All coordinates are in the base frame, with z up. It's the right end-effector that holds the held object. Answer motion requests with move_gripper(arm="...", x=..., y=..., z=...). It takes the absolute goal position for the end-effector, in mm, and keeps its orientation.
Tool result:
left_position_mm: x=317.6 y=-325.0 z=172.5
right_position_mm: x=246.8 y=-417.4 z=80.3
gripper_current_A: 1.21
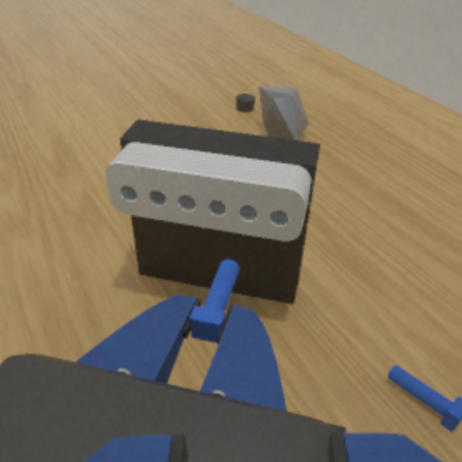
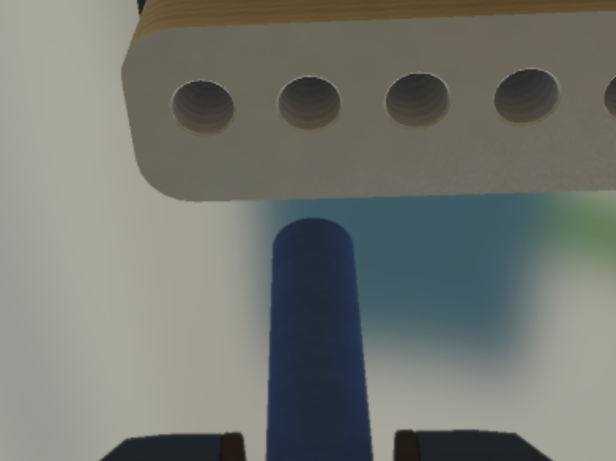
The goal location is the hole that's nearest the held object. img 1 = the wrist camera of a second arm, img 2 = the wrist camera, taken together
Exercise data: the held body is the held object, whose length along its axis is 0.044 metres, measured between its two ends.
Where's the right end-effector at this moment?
x=246.8 y=-417.4 z=80.3
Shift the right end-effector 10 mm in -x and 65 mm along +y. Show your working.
Now at x=246.8 y=-417.4 z=80.3
Move by x=-10.0 y=65.0 z=0.0
x: 246.8 - 10.0 = 236.8
y: -417.4 + 65.0 = -352.4
z: 80.3 + 0.0 = 80.3
So: move_gripper(arm="right", x=236.8, y=-352.4, z=80.3)
